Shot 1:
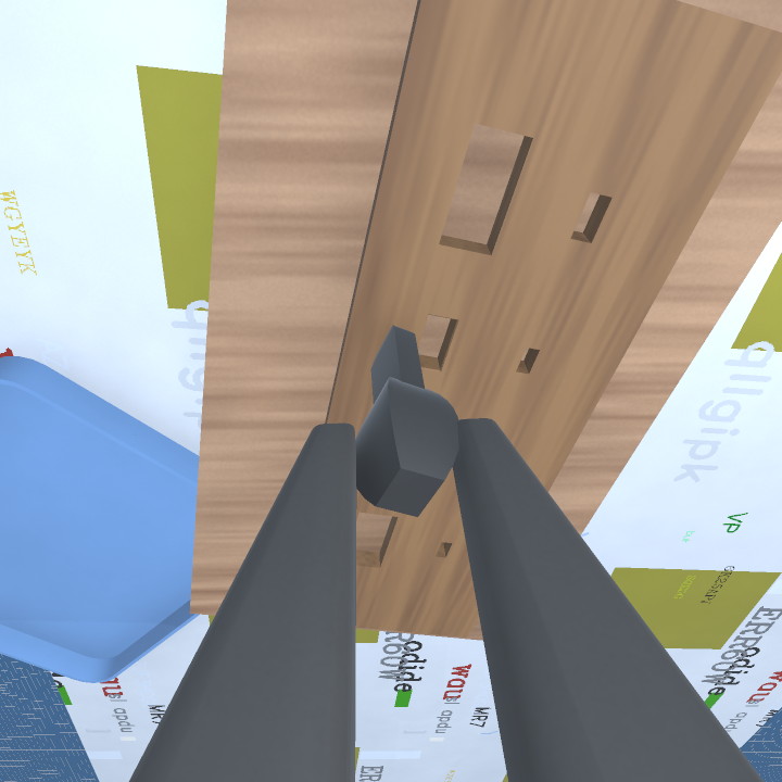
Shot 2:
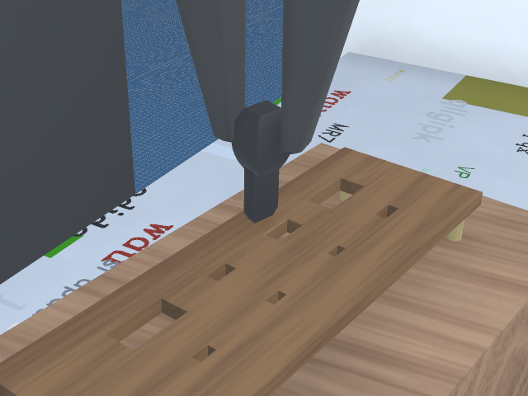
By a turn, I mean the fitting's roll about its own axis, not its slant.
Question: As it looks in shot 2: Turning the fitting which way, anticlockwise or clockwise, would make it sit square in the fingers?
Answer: Anticlockwise
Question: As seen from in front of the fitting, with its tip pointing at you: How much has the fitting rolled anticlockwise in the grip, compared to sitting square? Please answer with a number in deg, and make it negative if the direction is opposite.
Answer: 25
